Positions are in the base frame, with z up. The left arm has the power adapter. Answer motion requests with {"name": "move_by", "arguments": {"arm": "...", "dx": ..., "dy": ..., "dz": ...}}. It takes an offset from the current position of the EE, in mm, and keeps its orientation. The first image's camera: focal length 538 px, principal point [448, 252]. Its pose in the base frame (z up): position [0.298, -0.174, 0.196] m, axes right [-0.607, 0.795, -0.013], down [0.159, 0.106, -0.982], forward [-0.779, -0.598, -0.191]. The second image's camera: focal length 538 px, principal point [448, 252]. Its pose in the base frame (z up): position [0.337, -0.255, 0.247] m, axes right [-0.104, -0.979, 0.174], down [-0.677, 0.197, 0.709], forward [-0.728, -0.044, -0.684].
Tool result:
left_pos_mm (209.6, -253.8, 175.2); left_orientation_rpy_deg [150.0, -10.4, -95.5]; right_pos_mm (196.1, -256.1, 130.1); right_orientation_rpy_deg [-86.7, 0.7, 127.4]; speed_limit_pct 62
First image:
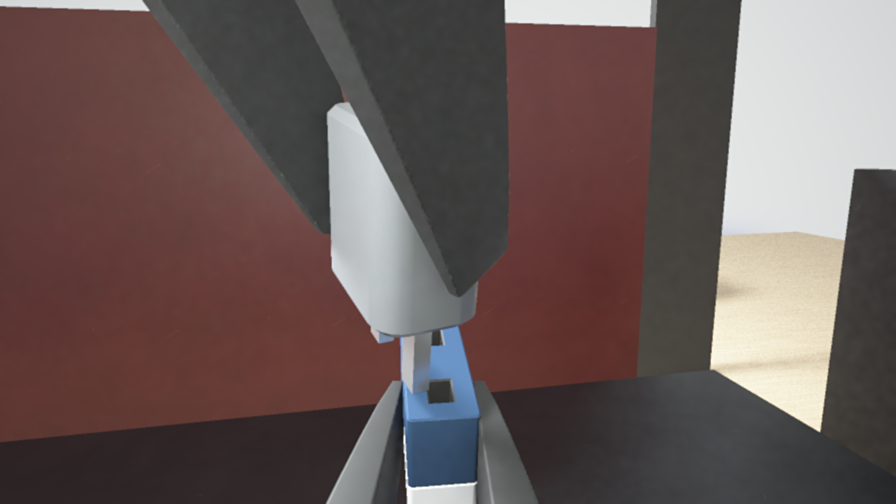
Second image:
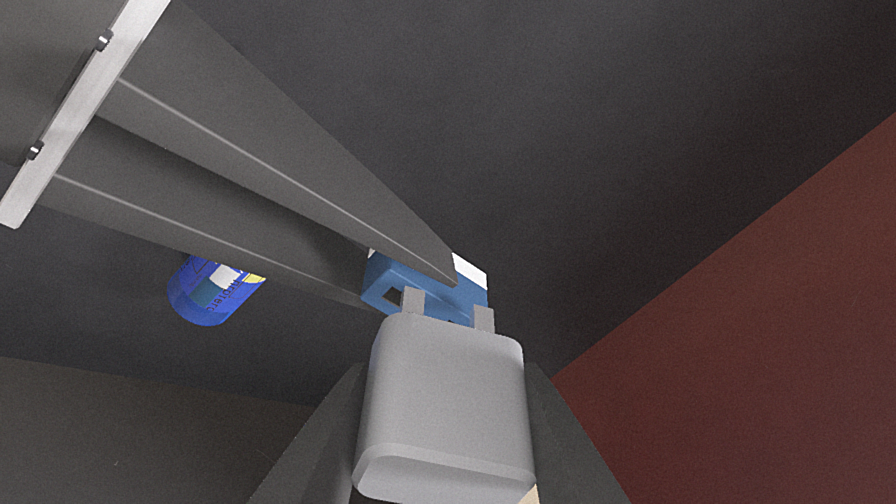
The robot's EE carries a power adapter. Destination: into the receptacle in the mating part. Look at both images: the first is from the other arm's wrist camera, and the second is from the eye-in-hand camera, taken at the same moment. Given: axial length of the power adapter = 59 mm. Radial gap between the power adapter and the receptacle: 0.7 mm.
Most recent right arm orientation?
[-86.7, 0.7, 127.4]
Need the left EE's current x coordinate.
209.6
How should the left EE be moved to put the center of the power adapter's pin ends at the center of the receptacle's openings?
{"name": "move_by", "arguments": {"arm": "left", "dx": -5.7, "dy": 7.4, "dz": -0.6}}
